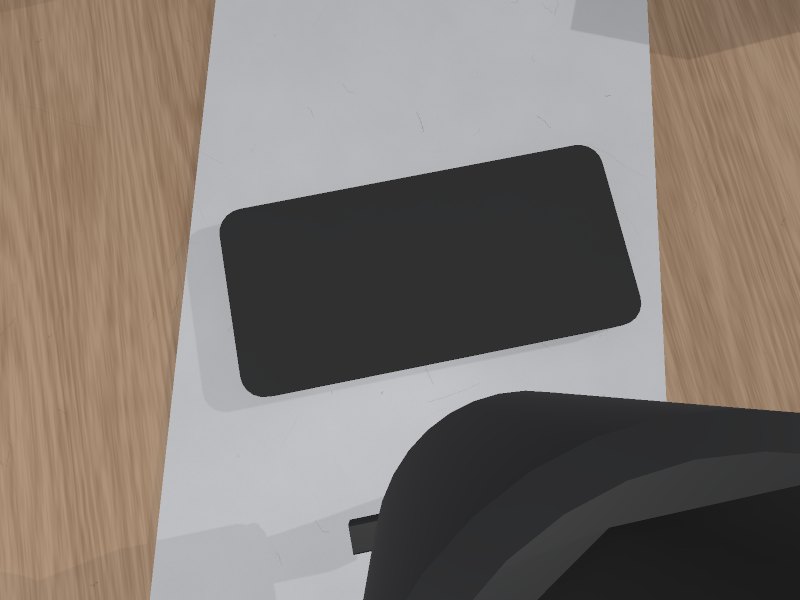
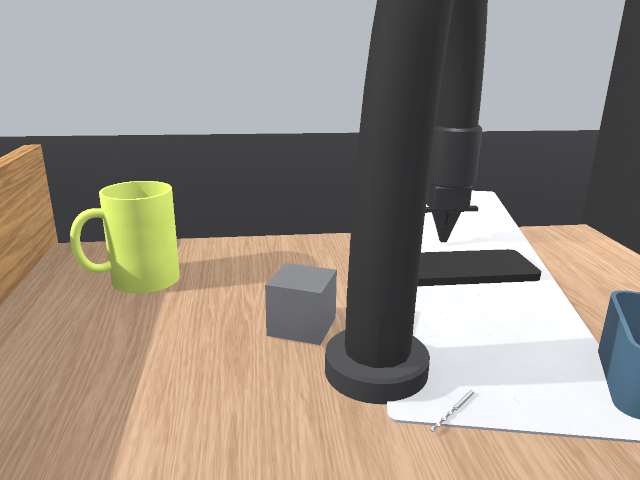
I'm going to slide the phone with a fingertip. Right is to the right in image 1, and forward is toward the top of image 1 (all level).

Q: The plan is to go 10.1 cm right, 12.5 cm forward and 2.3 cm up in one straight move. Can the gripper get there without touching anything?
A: Yes
